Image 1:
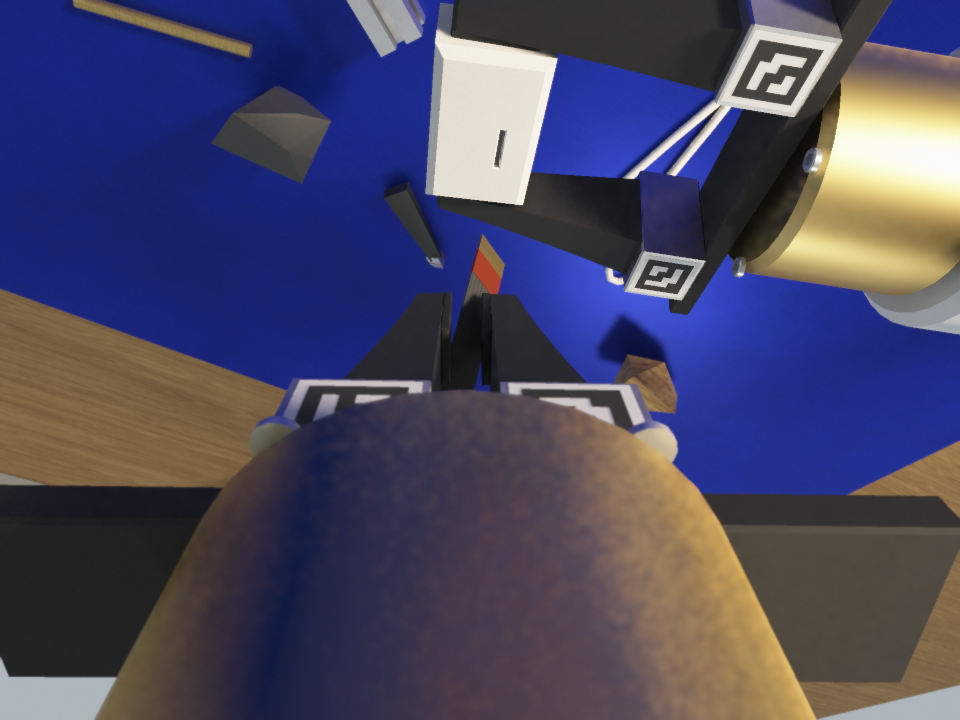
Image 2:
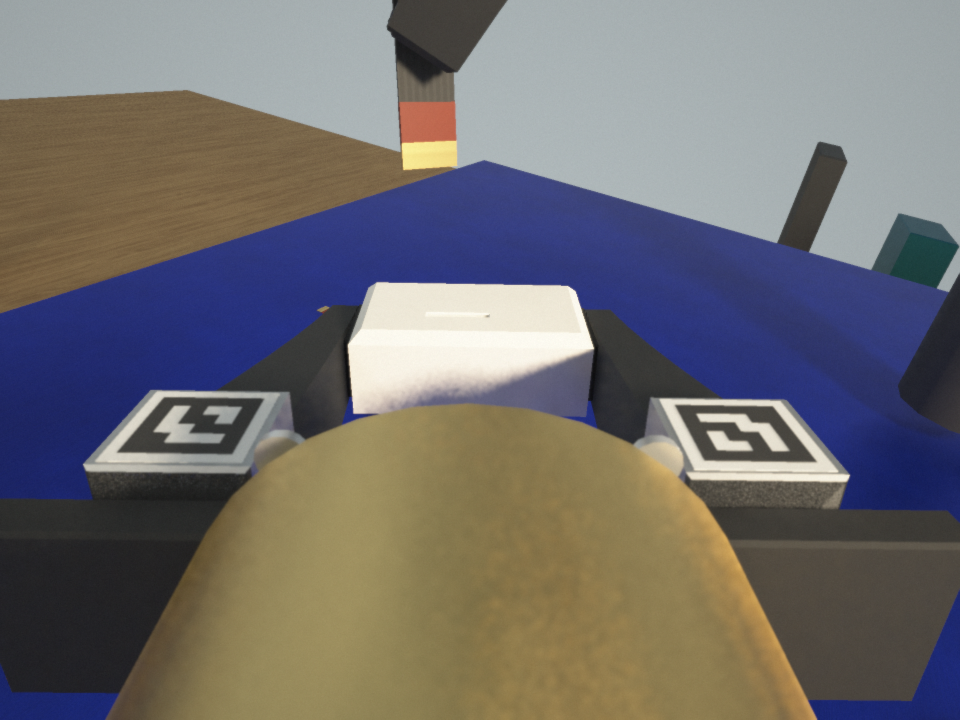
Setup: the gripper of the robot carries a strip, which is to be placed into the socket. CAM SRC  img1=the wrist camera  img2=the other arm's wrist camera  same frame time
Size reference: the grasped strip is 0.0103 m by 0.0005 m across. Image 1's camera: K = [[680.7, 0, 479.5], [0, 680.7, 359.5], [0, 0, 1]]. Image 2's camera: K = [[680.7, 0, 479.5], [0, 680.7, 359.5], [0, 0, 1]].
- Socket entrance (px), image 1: (499, 150)
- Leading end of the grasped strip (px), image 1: (492, 249)
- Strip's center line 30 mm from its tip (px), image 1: (463, 367)
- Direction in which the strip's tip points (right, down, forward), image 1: [0.20, -0.84, 0.50]
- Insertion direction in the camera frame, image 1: [0.04, -0.85, 0.53]
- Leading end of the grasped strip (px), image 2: (430, 167)
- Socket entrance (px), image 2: (457, 314)
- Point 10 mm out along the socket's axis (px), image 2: (458, 262)
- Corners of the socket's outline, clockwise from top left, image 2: (427, 312), (488, 313), (488, 316), (427, 315)
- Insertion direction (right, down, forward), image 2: [-0.02, 0.88, 0.48]
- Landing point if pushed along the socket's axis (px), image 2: (432, 314)
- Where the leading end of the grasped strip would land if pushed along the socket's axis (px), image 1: (496, 165)
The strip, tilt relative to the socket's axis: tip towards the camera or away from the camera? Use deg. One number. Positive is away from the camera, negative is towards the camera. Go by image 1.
-1
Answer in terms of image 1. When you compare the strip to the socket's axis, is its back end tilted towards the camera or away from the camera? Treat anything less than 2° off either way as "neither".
neither
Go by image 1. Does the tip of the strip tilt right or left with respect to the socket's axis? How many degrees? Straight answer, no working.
Right, 9°
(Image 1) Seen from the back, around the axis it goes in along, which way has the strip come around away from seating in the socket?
Counterclockwise
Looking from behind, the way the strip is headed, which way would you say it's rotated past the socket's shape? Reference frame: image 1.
Counterclockwise.
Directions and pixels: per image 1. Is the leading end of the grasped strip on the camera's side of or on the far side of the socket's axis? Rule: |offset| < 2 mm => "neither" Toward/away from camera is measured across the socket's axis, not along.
Far side
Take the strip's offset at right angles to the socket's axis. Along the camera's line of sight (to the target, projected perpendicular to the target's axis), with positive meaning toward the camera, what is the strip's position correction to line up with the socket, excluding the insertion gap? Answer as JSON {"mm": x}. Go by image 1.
{"mm": 4.6}
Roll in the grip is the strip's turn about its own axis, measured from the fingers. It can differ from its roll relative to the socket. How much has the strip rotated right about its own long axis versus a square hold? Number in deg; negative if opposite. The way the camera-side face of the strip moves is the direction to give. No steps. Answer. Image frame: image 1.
-31
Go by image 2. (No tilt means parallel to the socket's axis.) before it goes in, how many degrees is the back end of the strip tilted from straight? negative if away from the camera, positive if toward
-9°
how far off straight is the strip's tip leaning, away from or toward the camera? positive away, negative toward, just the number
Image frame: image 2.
-9°
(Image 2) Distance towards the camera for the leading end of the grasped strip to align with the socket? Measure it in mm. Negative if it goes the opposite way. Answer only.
0.3
